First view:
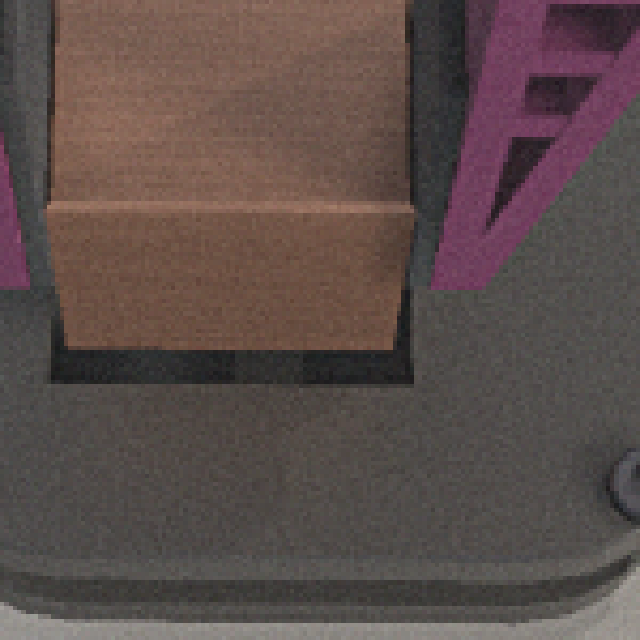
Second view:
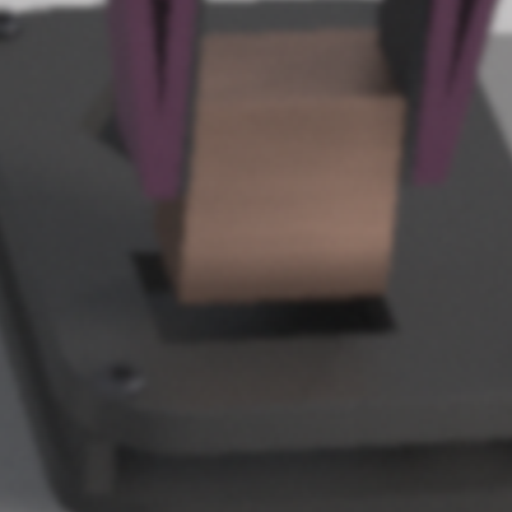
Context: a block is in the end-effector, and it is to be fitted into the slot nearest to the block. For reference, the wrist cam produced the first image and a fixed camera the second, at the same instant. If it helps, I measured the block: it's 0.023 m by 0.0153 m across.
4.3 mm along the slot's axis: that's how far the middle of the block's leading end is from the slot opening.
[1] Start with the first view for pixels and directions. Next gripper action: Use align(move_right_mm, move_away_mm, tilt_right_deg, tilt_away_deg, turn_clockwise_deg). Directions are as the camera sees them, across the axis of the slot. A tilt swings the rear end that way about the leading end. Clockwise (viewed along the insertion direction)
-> align(0.0, 0.9, 0, 0, 0)
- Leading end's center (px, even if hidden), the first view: (230, 251)
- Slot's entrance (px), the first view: (229, 262)
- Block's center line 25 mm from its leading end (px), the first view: (231, 98)
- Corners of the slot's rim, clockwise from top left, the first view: (51, 142), (409, 145), (413, 386), (44, 383)
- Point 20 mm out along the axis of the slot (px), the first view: (230, 147)
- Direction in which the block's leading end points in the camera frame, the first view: [-0.01, 0.30, 0.95]
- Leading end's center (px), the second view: (268, 263)
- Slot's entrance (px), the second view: (263, 292)
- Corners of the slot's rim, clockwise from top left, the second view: (128, 252), (362, 241), (400, 333), (161, 345)
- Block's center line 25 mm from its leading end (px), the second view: (285, 69)
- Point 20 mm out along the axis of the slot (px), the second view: (276, 138)
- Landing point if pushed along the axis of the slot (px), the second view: (265, 296)
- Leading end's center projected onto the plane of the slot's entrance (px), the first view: (230, 274)
